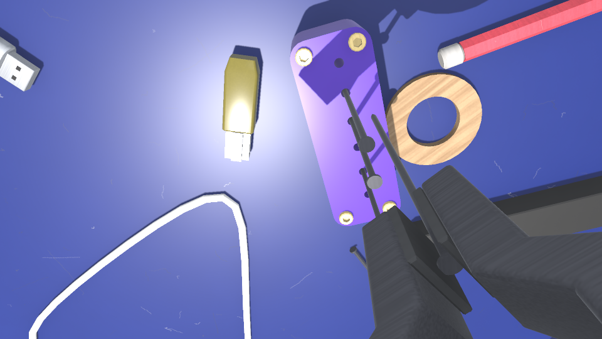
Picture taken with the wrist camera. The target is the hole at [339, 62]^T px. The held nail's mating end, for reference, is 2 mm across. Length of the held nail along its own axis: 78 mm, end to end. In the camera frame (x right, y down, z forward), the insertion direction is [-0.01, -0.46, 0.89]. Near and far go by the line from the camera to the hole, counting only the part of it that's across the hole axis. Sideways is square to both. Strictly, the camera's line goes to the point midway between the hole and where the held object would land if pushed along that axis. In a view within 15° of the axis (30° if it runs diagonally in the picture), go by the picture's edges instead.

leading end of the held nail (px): [372, 114]
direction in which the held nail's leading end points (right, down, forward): [-0.01, -0.47, 0.88]
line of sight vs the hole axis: 13 deg

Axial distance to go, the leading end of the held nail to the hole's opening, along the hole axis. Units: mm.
Can't tell exactly from nearly end-on: probably 12 to 27 mm. A look from the side would settle it.
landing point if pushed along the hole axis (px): [365, 100]
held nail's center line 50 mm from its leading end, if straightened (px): [409, 182]

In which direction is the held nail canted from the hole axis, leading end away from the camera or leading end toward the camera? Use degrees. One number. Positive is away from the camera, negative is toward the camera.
0

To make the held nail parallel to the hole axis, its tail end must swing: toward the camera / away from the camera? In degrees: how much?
0 deg

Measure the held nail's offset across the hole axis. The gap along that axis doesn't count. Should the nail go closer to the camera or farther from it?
Closer
